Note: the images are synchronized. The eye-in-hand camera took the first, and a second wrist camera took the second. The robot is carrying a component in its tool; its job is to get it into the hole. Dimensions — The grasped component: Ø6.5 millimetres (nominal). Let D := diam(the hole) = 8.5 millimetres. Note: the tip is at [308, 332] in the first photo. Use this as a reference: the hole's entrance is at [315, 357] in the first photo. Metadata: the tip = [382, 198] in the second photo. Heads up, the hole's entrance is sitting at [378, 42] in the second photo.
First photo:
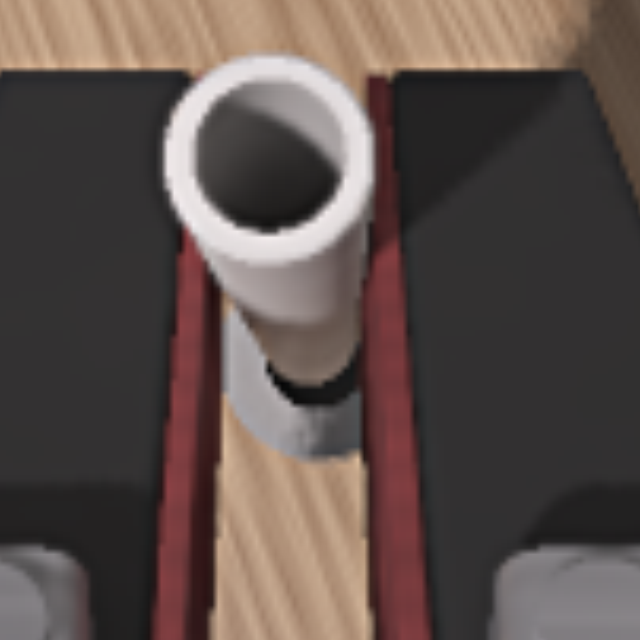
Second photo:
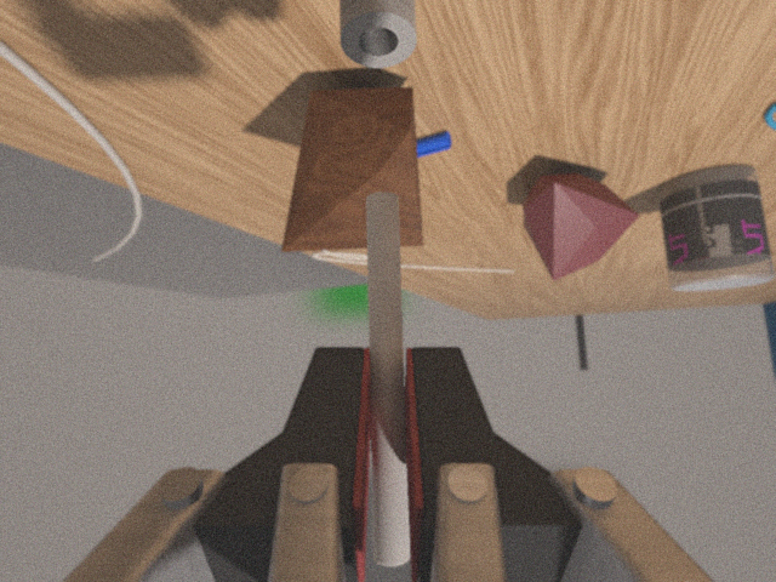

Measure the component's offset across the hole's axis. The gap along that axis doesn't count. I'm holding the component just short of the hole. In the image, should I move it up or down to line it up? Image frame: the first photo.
up
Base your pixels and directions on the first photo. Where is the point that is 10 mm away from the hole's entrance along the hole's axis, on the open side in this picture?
[313, 348]
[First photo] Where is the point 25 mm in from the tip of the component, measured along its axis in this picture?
[299, 293]
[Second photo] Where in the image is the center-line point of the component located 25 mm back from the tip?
[385, 323]
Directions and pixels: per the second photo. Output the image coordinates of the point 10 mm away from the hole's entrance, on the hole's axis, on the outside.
[379, 85]
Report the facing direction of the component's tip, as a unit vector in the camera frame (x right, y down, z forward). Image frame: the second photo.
[-0.03, -0.99, 0.15]
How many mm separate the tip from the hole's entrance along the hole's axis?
35.2 mm
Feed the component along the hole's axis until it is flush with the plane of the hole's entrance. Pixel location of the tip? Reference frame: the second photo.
[378, 39]
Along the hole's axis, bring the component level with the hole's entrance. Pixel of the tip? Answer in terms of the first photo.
[315, 366]
